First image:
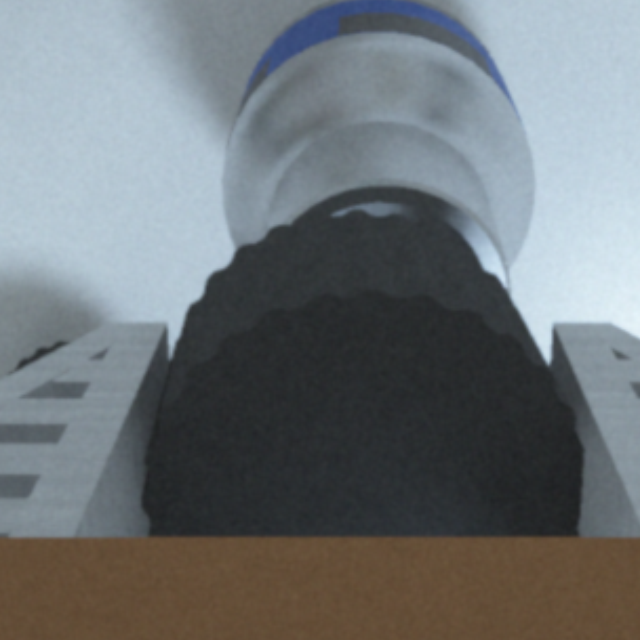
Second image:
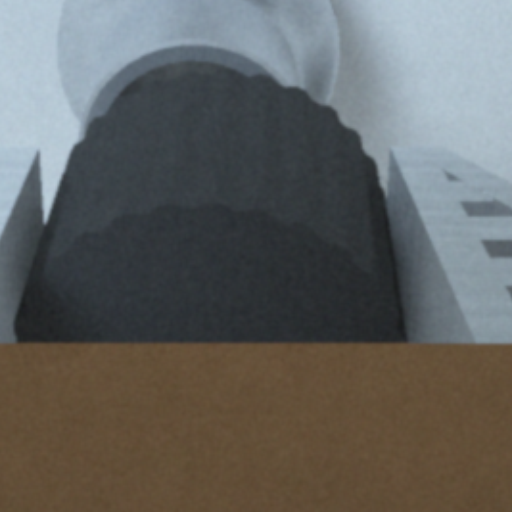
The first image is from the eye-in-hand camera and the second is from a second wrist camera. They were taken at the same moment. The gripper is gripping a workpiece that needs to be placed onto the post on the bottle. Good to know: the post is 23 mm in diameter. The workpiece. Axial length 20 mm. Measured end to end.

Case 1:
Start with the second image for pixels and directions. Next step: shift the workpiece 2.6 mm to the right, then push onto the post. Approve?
Not yet. That move goes the wrong way. Tilt the workpiece's rear end 3° to the right and 6° toward the viewer, pivoting on its leading end. Shift the workpiece 2.6 mm to the left. Then guide it straight on.
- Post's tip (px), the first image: (382, 302)
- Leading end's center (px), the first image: (352, 384)
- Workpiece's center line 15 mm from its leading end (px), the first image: (363, 469)
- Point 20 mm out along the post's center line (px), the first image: (387, 413)
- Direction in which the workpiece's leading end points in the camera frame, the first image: [-0.05, -0.31, 0.95]
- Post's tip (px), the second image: (194, 150)
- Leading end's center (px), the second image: (221, 216)
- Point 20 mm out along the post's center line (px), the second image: (189, 250)
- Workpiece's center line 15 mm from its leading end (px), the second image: (211, 327)
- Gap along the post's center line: 14.7 mm
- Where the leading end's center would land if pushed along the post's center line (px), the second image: (220, 147)
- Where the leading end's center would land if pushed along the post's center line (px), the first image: (353, 305)
